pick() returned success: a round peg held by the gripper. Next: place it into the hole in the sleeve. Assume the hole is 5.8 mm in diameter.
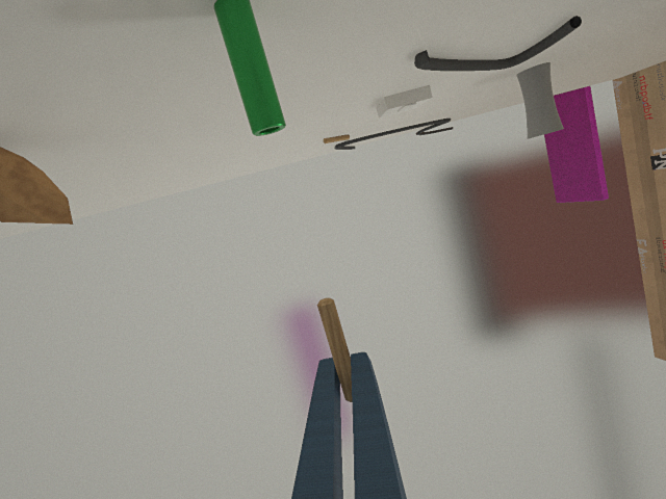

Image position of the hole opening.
(269, 130)
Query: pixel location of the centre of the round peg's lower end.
(324, 299)
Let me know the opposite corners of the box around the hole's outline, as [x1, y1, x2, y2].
[259, 127, 279, 134]
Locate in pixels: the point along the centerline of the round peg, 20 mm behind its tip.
(342, 359)
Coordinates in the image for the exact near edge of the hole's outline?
(269, 128)
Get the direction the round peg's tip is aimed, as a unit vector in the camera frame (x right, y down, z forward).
[-0.27, -0.95, -0.14]
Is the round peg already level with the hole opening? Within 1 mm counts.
No
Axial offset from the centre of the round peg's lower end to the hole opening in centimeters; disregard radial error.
5.2 cm
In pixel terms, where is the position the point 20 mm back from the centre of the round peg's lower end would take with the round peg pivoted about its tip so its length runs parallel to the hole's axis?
(342, 359)
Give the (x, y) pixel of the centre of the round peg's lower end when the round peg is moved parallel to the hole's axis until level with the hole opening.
(274, 129)
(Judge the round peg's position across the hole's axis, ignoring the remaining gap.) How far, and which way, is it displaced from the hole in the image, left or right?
1 mm right
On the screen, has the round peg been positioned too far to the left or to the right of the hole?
It has been positioned too far to the right.
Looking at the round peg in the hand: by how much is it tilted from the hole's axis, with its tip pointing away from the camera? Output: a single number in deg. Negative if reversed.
1
